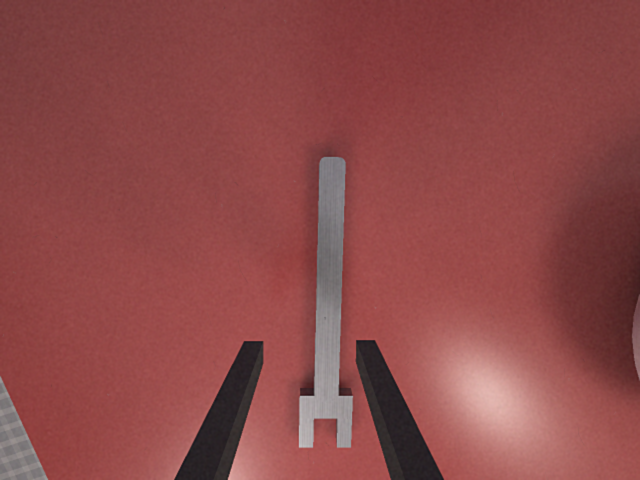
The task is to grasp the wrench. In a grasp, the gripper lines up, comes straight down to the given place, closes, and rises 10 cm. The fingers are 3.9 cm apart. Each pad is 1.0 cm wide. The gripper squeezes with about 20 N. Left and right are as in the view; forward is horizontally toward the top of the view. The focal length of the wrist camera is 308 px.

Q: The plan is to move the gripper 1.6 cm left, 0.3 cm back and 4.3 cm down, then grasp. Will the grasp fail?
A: Yes
